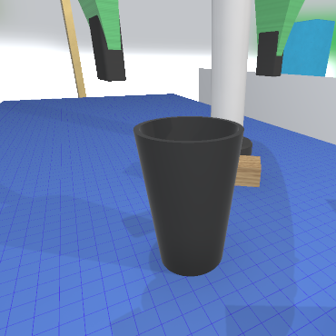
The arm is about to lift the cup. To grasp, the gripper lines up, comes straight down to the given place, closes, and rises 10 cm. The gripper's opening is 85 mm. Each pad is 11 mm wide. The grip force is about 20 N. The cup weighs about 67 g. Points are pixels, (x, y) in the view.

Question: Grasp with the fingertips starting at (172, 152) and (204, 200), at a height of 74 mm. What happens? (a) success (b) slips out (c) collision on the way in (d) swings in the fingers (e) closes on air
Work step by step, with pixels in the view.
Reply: Way in: clear.
The fingers overlap it by 31 mm from their tips.
Width at the pads: 69 mm
Once gripped, the pads press on it head-on.
Weight: about 67 g
Center of mass: (191, 198), 5 mm horizontally from the middle of where it's gripped
The pads can hold that.
Answer: a
